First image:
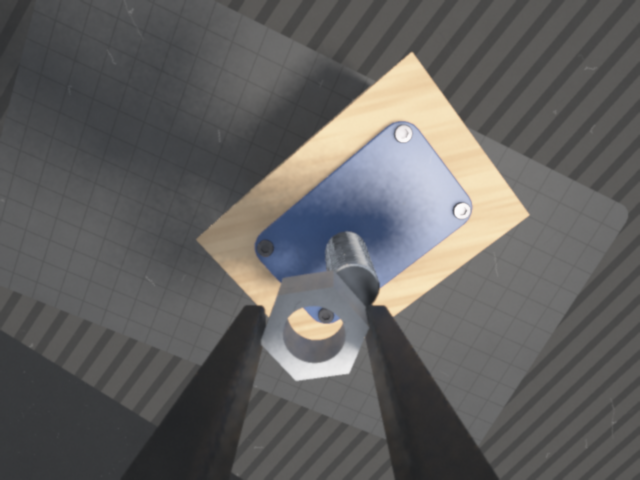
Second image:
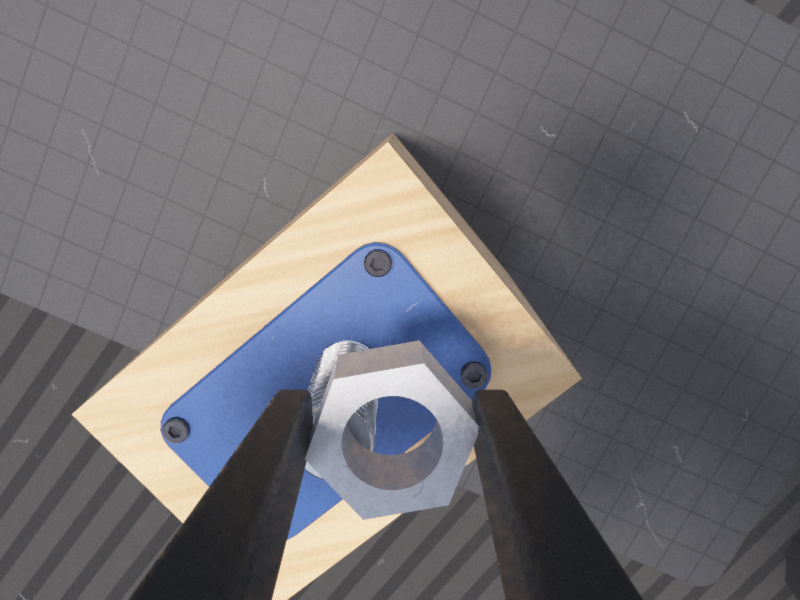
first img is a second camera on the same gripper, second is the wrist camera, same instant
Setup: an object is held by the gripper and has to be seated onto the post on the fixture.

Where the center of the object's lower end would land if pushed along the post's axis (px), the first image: x=316, y=311
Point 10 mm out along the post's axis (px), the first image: x=356, y=301
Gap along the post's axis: 1.6 mm
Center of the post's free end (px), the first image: x=353, y=289
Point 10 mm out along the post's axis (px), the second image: x=327, y=469

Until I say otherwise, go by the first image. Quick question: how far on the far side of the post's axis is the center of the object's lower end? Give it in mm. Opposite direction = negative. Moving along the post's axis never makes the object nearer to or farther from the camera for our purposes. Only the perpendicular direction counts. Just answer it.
6.2

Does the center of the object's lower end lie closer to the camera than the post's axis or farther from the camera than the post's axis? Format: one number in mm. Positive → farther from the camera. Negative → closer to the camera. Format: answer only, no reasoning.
6.2

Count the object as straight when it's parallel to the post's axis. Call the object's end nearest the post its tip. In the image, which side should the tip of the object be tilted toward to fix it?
Left

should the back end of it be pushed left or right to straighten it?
right
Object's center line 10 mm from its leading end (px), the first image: x=314, y=329
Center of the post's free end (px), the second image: x=332, y=444
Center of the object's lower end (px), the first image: x=315, y=314
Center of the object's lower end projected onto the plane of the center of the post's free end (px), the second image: x=391, y=409
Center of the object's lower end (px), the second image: x=391, y=412
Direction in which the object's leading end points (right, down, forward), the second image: [-0.03, -0.23, 0.97]
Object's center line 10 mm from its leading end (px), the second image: x=392, y=434

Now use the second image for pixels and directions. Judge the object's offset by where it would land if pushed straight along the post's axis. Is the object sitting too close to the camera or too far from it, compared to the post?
Too close
